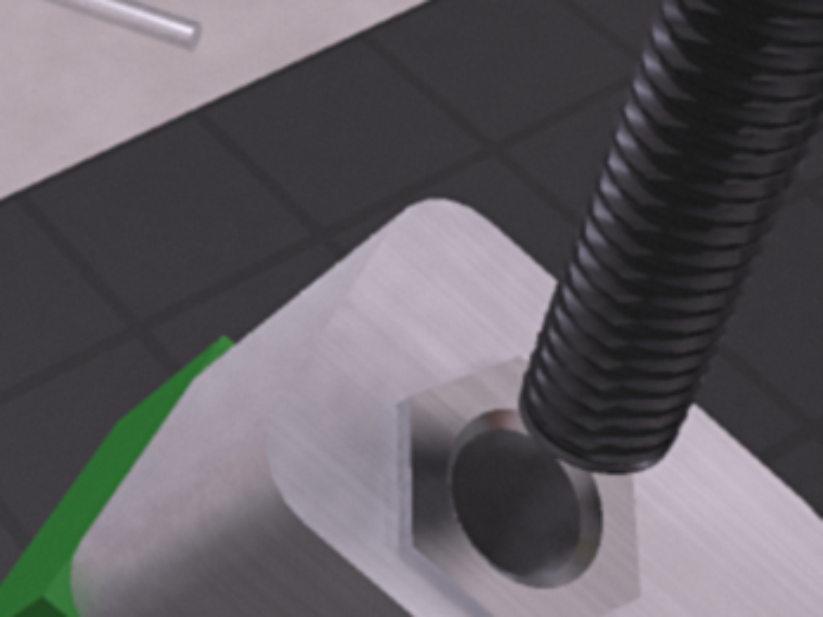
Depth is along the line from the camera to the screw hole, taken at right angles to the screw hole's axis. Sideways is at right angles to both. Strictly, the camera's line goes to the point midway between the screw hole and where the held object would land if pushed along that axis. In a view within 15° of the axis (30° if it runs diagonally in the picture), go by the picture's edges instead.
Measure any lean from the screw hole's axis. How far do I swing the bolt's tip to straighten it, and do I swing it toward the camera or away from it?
6.5°, toward the camera

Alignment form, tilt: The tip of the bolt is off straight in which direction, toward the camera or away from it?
The tip is off straight by 6.5° away from the camera.

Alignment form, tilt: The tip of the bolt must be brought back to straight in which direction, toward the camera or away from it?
The tip must be brought back 6.5° toward the camera.

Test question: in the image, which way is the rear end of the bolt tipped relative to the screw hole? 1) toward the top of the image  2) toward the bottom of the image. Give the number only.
1

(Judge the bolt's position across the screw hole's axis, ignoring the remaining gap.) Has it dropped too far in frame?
No

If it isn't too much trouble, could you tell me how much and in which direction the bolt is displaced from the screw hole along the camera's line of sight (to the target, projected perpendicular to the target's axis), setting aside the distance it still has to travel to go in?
2.0 mm away from the camera

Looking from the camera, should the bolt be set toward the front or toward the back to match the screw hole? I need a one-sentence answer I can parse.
It should be set toward the front.
